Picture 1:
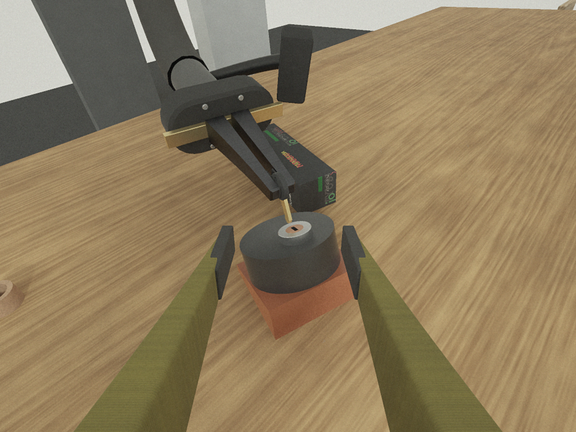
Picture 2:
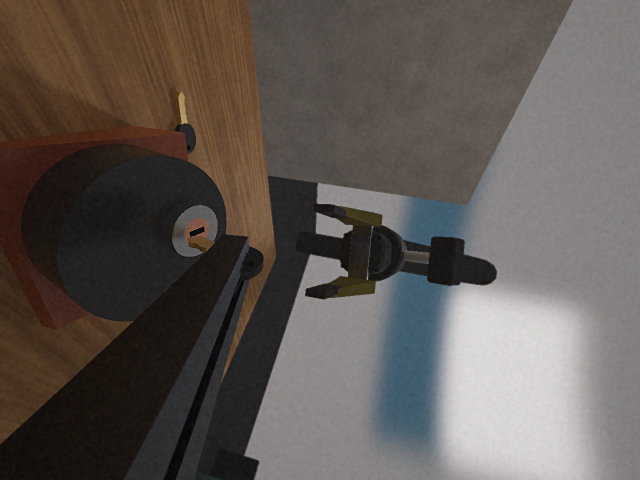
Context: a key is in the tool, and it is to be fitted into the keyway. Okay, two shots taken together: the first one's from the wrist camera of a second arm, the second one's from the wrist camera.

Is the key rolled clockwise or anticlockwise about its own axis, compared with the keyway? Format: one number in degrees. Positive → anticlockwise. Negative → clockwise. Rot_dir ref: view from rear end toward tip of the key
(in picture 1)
2

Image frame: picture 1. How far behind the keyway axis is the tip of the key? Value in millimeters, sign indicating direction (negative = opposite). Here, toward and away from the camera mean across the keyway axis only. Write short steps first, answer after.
Picture 1: tip at [289, 222], keyway at [294, 228]
Picture 2: tip at [190, 239], keyway at [197, 231]
Let g be the gap along the axis, d the offset away from picture 1's camera, and s the offset to the right in picture 1
s ≈ -2.6 mm
In picture 1 it looks 5.7 mm out along the axis: 0.91 g + 0.42 d = 5.7
In picture 2 it looks -1.2 mm out along the axis: 0.69 g - 0.68 d - 0.25 s = -1.2
Solving: g = 3.4 mm, d = 6.2 mm
Answer: 6.2

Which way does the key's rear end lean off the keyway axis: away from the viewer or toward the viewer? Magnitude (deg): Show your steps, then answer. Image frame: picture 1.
If it were straight, the key would be seen about 66° from end-on
It's seen about 67° from end-on
Its rear end leans 67 - 66 = 1° away from the viewer, so its tip points toward the viewer
Answer: Away, 1°

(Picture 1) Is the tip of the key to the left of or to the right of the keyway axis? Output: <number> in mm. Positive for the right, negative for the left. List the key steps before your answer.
Tip at [289, 222], keyway at [294, 228]
Gap along the axis ≈ 3.4 mm
Pushed straight in, it lands at [290, 226]
Its miss has a component of 3.4 px to the left
Scale that way ≈ 1.3 px/mm
Offset = 3.4 / 1.3 = 2.6 mm
Answer: -2.6
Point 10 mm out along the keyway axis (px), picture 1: [291, 217]
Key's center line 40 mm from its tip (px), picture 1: [276, 173]
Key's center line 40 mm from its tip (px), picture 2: [256, 270]
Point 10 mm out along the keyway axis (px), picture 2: [211, 238]
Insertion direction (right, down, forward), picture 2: [-0.85, -0.32, 0.42]
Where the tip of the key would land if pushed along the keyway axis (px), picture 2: [185, 237]

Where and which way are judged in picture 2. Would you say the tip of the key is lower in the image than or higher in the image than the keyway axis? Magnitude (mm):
Lower, 4.7 mm

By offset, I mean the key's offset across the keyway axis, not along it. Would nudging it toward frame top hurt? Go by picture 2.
No
